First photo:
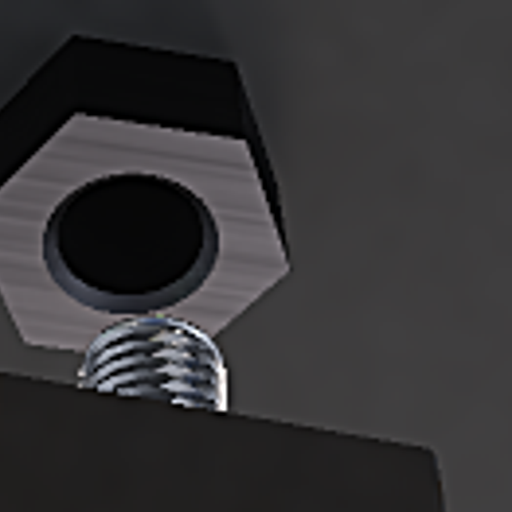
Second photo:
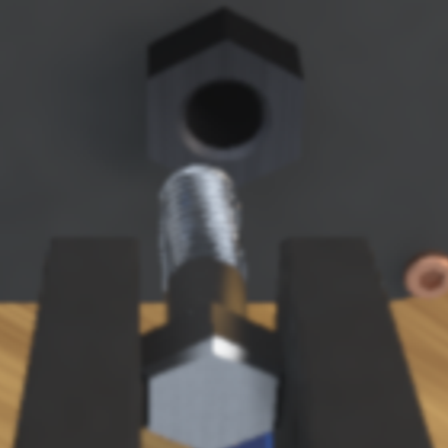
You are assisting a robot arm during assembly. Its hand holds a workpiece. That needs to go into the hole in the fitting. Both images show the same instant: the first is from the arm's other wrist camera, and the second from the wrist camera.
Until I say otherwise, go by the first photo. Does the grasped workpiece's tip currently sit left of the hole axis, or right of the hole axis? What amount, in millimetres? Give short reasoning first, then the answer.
Leading end at (153, 367), hole at (130, 246)
Gap along the axis ≈ 15.5 mm
Pushed straight in, it lands at (141, 202)
Its miss has a component of 13.7 px right
Scale that way ≈ 16.46 px/mm
Offset = 13.7 / 16.46 = 0.8 mm
=> 0.8 mm right

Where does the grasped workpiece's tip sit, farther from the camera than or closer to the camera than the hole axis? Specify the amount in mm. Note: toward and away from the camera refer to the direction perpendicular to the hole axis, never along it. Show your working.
The first photo: leading end at (153, 367), hole at (130, 246)
The second photo: leading end at (198, 195), hole at (224, 120)
Let g be the gap along the axis, d the offset away from the first photo's camera, and s the offset to the right in the first photo
s ≈ 0.8 mm
In the first photo it looks 6.7 mm out along the axis: 0.6 g + 0.8 d = 6.7
In the second photo it looks -3.3 mm across the axis (right is positive): 0.99 d - 0.16 s = -3.3
Solving: g = 15.4 mm, d = -3.2 mm
=> 3.2 mm closer

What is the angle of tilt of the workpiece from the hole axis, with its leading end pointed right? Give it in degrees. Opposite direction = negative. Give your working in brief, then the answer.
Leading end at (153, 367)
10 mm back along its center line: (151, 492)
If it were straight, that would be at (162, 492)
The difference has a component of 10.7 px left
At about 19.51 px/mm, that's 10.7 / 19.51 = 0.5 mm
Its rear end leans asin(0.5 / 10) = 3° that way, so its leading end points right
=> 3
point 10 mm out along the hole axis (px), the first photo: (137, 349)
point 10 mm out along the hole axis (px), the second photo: (228, 167)
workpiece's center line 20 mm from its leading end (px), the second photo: (207, 324)
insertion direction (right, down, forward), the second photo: [0.02, -0.62, 0.78]
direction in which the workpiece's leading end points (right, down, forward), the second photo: [0.00, -0.66, 0.75]
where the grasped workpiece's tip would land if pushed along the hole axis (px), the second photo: (195, 120)

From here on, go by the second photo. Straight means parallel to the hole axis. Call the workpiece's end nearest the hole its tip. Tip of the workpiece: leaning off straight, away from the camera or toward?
Toward

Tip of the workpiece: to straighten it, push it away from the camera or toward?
Away
